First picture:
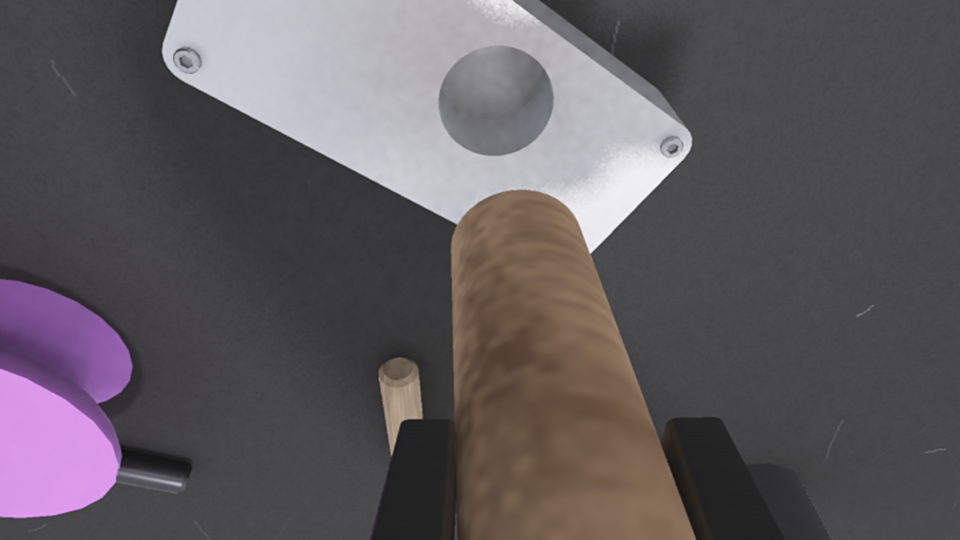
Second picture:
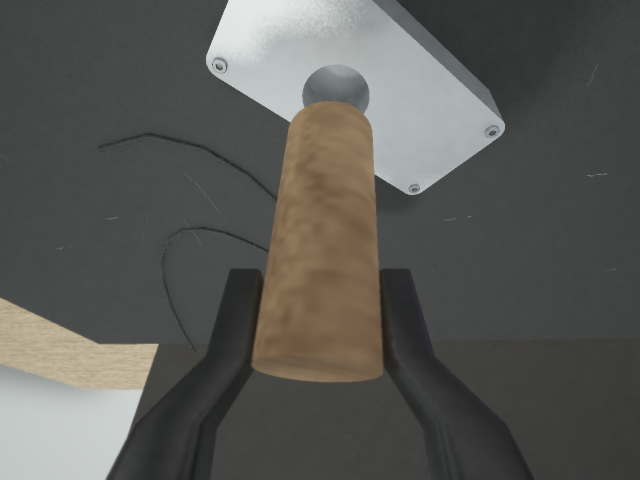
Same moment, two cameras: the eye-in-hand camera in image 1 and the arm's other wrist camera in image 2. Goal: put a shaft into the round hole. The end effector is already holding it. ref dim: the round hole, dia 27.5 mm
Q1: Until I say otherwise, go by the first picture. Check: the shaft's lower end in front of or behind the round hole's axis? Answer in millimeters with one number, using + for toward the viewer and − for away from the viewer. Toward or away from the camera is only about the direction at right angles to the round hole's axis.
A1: -11.7

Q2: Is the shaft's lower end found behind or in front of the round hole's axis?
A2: behind

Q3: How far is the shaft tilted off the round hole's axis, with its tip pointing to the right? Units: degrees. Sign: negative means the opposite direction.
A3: -1

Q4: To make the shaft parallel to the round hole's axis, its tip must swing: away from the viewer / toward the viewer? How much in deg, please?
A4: toward, 4 deg

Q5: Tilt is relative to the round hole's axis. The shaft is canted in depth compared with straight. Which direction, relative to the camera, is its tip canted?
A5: Away from the camera

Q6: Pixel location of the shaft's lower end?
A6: (516, 248)

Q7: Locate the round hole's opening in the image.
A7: (496, 104)

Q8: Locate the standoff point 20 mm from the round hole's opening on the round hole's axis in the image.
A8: (502, 143)

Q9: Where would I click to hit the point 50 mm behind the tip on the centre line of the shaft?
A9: (558, 467)

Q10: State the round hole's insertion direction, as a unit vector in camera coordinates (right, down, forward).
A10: [-0.05, -0.63, 0.77]

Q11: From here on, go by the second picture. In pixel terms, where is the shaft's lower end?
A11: (330, 138)

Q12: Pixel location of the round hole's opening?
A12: (335, 98)

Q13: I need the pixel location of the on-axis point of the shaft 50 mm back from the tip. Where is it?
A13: (321, 289)

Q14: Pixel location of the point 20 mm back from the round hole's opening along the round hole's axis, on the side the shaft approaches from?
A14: (334, 128)

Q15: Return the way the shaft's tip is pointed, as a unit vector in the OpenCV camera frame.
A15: [0.06, -0.85, 0.53]

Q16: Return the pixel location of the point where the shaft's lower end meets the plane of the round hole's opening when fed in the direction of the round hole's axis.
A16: (333, 69)

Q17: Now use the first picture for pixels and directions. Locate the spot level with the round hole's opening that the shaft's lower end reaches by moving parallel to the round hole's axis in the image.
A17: (500, 148)

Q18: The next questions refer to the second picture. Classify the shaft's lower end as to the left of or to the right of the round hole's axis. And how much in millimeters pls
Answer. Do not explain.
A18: left, 1.3 mm

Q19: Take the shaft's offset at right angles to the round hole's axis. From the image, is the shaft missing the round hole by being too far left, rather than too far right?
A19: Yes
